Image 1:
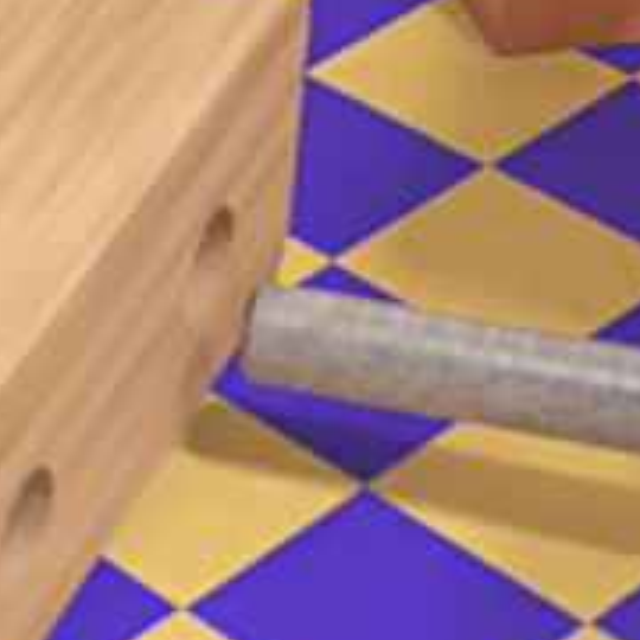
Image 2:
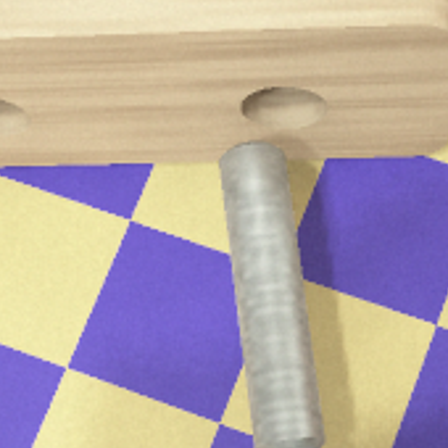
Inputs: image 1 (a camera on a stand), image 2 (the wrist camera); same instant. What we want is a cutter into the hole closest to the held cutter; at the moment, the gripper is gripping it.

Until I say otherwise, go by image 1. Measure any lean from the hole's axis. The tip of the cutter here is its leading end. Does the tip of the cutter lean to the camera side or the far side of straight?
It leans to the camera side, by 5.6°.
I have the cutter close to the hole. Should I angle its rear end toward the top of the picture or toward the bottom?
Bottom
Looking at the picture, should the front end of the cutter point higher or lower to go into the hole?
higher
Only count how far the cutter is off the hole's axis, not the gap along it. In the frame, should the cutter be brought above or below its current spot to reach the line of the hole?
Above
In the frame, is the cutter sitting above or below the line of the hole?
Below
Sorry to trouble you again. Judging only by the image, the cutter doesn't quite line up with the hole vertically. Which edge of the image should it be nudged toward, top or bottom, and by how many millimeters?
Top, 3.7 mm
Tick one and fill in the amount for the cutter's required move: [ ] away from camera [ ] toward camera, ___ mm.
Away from camera, 1.9 mm
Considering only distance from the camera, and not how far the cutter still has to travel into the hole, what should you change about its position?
Move it farther from the camera
